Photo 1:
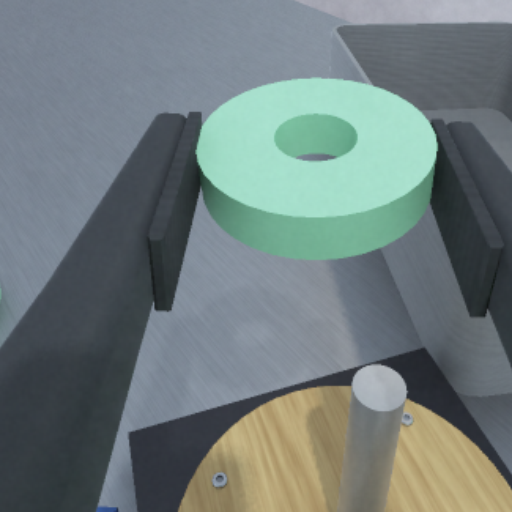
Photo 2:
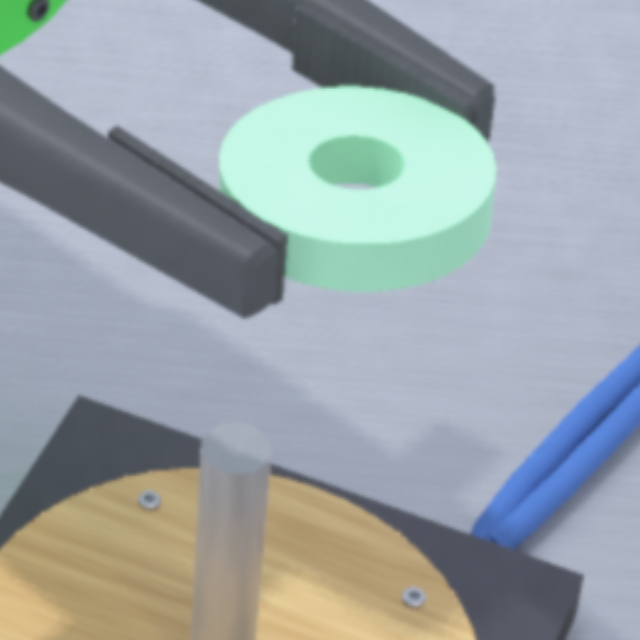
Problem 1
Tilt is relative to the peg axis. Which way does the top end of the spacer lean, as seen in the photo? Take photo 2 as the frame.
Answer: Left
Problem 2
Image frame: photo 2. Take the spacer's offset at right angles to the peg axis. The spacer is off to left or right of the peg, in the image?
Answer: Right
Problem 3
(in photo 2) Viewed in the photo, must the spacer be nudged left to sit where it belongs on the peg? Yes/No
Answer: Yes
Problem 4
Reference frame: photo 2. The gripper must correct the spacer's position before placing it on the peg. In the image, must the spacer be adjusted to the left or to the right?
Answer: To the left
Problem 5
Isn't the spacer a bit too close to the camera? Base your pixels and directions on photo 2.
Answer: No
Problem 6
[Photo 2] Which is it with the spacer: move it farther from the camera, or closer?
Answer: Move it closer to the camera, 7.6 mm.
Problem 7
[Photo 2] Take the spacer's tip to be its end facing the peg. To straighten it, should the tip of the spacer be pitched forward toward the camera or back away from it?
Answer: The tip should be pitched back away from the camera.
